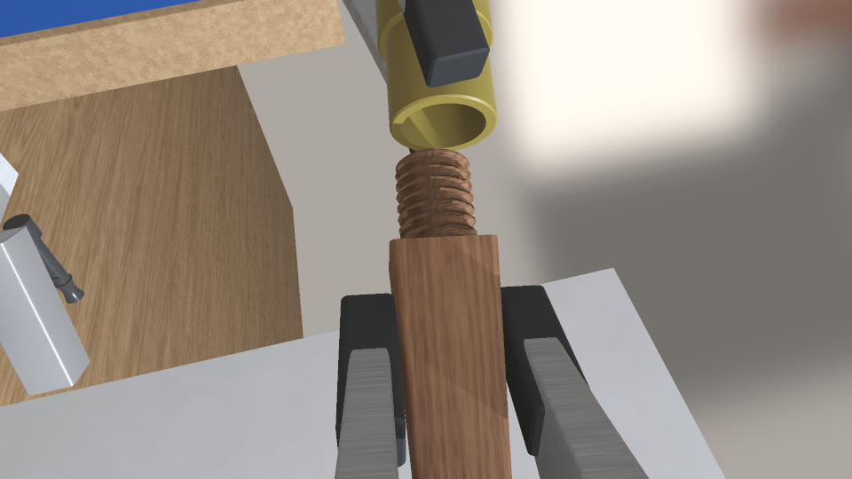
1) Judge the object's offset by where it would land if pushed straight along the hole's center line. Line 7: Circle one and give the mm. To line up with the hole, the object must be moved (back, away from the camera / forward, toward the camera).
Forward, toward the camera, 5 mm

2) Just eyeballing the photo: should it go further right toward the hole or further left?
It should go further right.

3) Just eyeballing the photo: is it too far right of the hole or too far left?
It's too far left.

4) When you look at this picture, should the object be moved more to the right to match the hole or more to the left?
right
